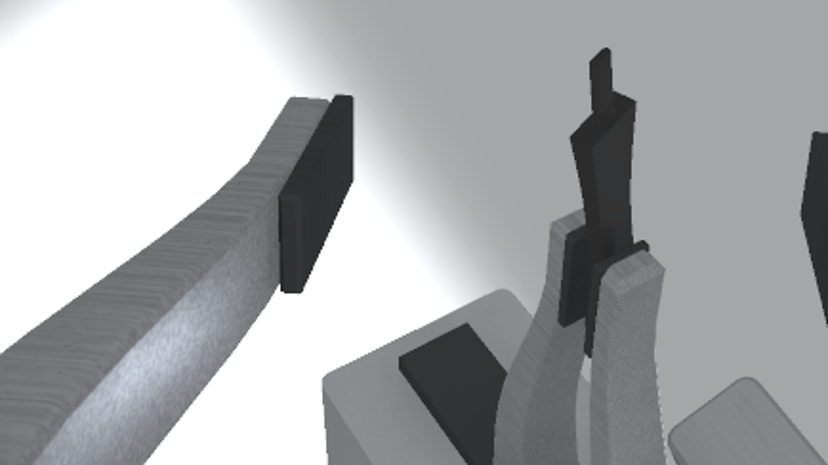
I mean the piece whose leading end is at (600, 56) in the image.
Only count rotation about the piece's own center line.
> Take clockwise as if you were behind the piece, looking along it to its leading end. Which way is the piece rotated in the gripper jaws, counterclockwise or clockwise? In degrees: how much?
18° clockwise
